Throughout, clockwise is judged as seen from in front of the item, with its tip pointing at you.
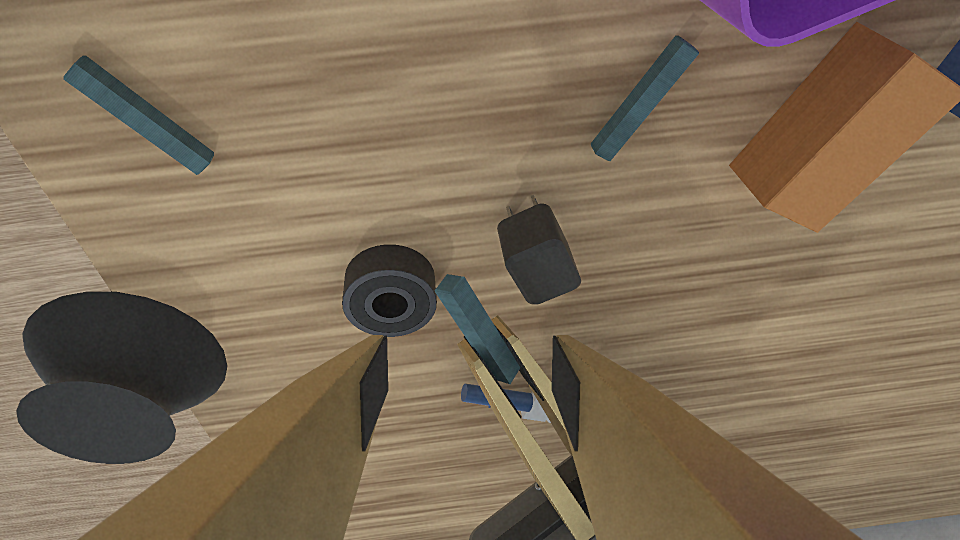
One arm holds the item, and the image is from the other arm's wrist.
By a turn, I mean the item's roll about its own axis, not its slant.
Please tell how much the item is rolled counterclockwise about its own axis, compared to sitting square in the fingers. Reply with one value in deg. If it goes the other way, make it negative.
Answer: 28
